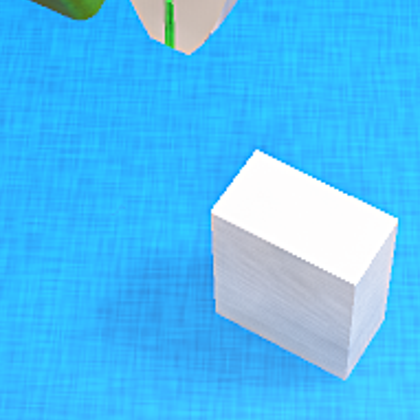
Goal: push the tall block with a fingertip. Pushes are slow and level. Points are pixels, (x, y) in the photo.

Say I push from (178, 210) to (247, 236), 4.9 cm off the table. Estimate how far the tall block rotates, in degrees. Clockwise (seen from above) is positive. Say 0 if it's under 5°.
0
